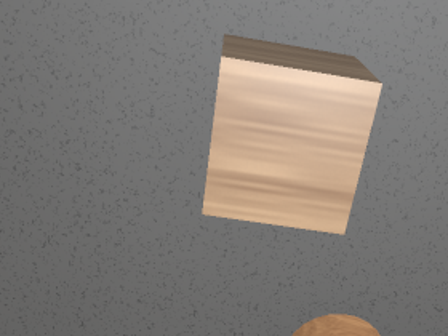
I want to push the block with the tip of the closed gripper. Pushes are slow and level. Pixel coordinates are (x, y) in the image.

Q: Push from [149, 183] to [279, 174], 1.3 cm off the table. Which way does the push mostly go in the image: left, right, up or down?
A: right

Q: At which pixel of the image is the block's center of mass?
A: [282, 131]

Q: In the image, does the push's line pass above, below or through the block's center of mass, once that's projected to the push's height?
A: Below it

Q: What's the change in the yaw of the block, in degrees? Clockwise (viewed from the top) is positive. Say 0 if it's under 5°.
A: -41
